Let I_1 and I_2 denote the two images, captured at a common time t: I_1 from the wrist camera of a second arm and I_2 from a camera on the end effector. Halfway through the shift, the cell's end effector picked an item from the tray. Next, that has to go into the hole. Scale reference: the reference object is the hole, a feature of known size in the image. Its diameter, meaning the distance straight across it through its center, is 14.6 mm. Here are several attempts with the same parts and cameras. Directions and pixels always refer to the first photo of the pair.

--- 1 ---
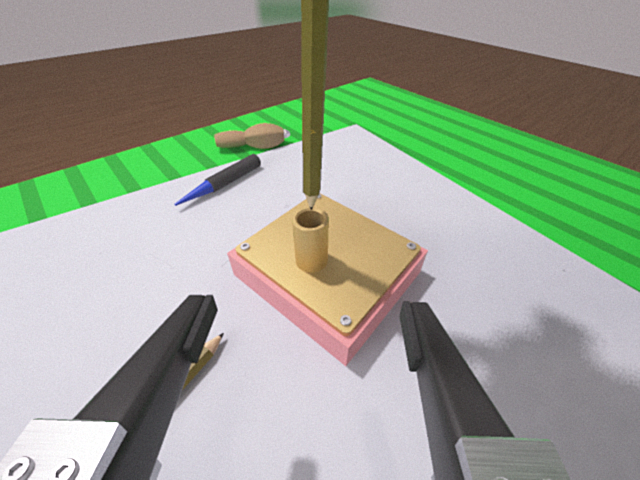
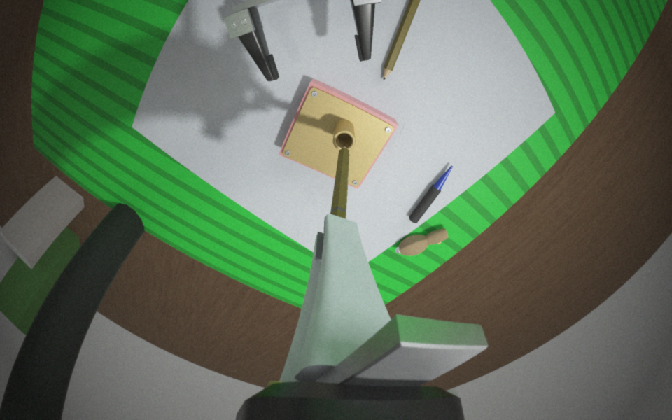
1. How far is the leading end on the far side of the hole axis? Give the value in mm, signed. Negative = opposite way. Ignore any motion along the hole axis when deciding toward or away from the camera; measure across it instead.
4.4
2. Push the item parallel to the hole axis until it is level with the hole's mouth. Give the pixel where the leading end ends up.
(311, 212)

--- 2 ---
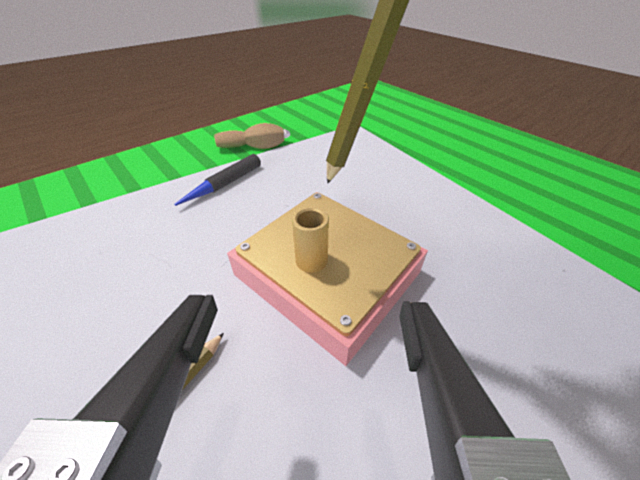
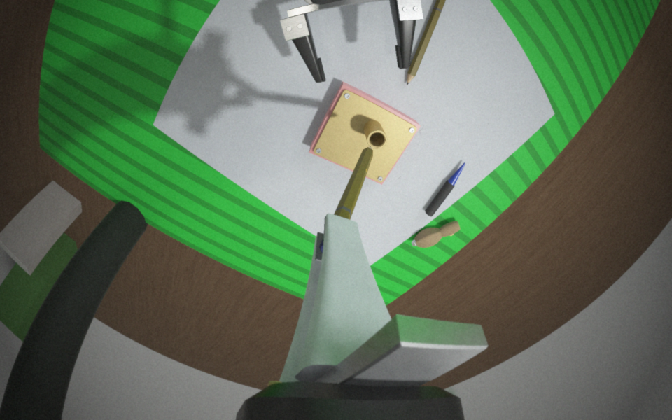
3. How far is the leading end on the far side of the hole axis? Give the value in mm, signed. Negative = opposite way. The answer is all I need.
-6.1
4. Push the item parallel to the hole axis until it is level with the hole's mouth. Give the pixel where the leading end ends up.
(327, 225)
